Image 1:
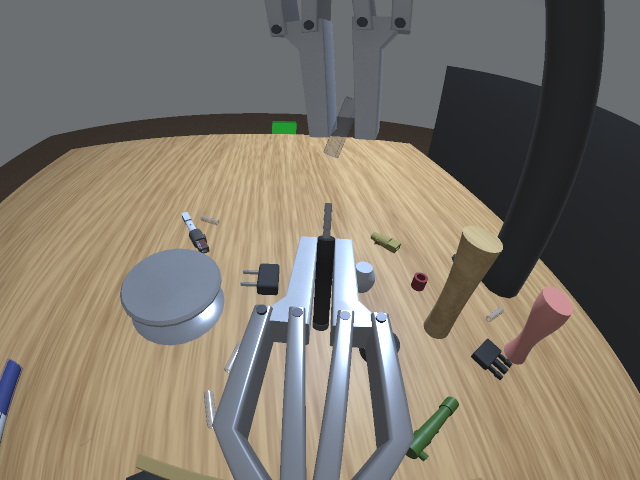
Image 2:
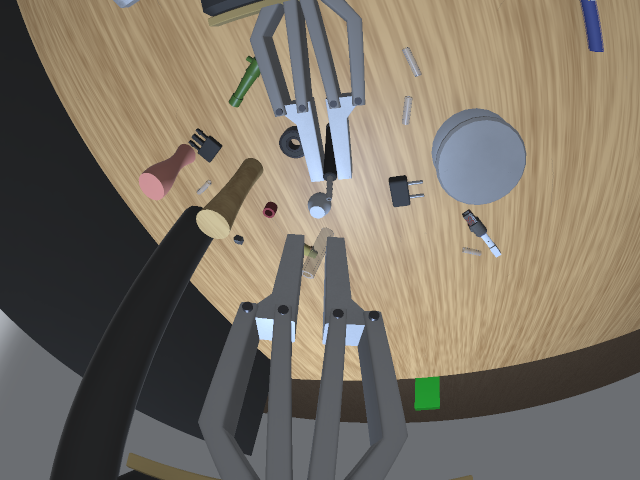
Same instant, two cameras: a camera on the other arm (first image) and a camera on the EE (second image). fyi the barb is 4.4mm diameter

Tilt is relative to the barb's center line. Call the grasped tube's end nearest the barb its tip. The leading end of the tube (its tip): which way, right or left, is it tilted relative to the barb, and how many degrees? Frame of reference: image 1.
Left, 18°
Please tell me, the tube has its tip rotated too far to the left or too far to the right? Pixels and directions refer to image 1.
Too far to the left.
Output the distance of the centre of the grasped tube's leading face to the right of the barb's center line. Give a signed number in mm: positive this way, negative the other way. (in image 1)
0
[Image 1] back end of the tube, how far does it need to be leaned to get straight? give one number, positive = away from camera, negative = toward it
+9°
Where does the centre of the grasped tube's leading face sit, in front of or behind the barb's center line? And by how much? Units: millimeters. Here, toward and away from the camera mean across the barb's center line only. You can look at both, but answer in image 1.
in front, 1 mm
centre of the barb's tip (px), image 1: (328, 203)
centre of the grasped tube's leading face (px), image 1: (330, 155)
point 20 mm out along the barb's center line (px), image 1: (330, 164)
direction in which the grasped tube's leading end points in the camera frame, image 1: [-0.36, 0.84, 0.40]
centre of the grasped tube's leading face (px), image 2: (327, 231)
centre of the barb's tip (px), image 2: (329, 199)
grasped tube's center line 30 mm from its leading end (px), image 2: (307, 274)
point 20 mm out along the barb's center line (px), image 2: (327, 225)
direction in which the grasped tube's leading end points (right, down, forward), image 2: [0.39, -0.77, 0.51]
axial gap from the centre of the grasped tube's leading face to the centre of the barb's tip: 25 mm
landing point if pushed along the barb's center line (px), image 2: (329, 198)
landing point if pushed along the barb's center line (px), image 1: (327, 203)
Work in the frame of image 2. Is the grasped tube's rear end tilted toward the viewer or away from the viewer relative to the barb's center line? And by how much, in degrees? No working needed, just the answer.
toward, 5°
